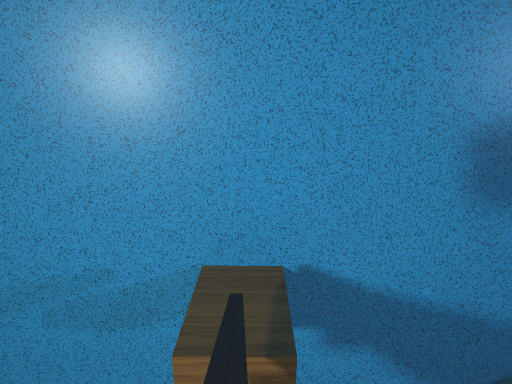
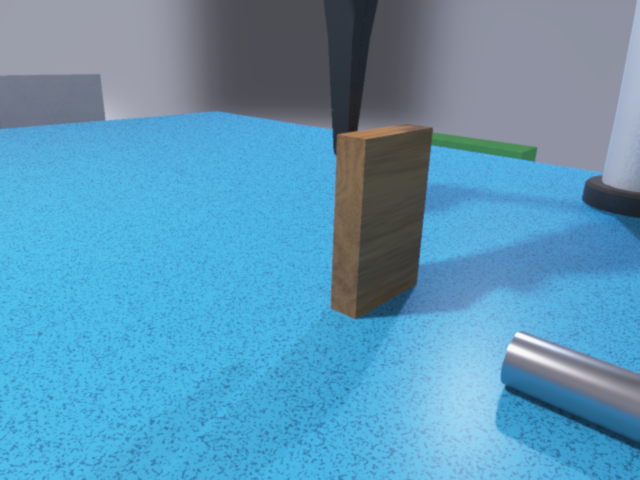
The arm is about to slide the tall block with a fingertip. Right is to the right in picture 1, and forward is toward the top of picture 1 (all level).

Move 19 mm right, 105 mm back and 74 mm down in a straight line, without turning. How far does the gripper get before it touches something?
About 18 mm
